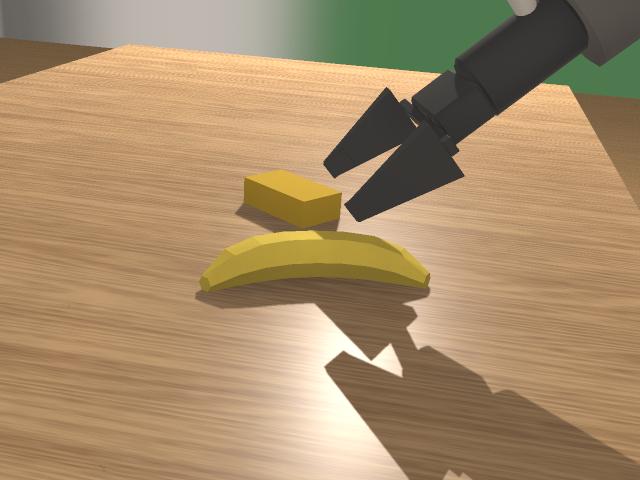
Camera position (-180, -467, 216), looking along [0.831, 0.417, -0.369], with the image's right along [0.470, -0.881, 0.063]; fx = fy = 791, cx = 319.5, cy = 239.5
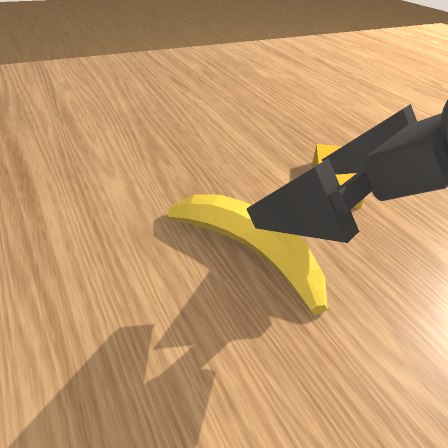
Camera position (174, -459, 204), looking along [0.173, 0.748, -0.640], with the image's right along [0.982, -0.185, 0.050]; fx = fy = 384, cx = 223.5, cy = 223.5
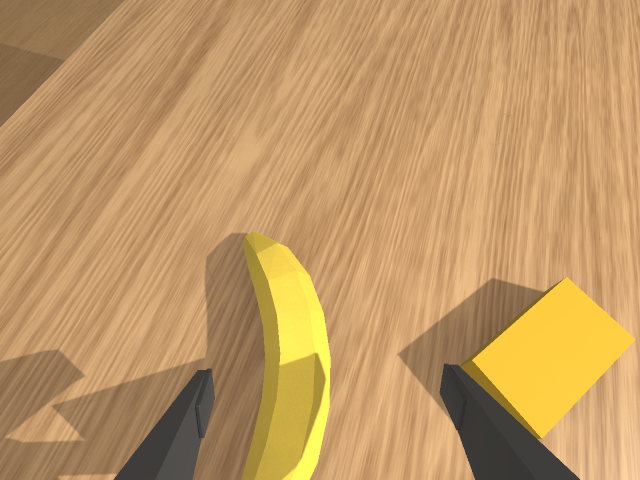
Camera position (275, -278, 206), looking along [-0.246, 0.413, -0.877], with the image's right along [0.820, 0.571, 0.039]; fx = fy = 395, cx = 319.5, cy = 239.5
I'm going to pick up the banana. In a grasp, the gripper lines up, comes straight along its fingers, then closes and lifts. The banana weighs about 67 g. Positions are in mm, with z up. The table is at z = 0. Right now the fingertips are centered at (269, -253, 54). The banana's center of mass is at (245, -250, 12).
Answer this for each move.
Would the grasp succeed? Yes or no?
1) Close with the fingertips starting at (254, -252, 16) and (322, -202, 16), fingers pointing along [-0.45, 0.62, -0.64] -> No
